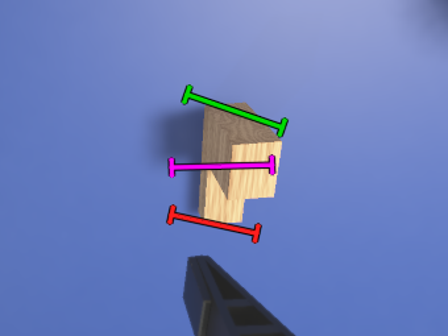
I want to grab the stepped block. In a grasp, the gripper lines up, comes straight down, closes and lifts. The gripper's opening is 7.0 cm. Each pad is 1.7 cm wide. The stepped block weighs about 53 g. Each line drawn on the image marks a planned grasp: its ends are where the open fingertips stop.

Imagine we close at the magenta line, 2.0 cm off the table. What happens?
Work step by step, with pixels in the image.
Open fingertips: (171, 167) and (272, 164)
Way in: clear.
The fingers overlap it by 3.9 cm from their tips.
Width at the pads: 2.8 cm
Once gripped, the pads press on it head-on.
Weight: about 53 g
Center of mass: (232, 160), 0.5 cm horizontally from the middle of where it's gripped
The pads can hold that.
Answer: It's held firmly, and lifts cleanly.
